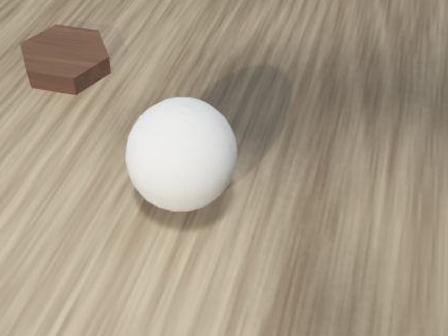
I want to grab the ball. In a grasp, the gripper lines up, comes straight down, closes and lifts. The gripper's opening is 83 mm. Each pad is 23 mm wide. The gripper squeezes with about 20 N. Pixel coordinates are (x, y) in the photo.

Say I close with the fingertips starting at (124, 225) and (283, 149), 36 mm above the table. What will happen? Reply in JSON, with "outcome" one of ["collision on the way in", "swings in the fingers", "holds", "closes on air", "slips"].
{"outcome": "slips"}
